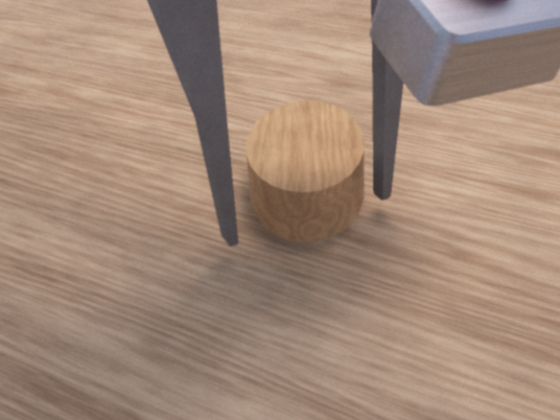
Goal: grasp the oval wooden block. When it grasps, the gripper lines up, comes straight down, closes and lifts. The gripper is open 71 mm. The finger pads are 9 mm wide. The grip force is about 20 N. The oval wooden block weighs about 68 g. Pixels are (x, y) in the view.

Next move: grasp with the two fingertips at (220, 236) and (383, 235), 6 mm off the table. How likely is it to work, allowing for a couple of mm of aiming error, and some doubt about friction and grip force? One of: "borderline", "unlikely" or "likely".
unlikely
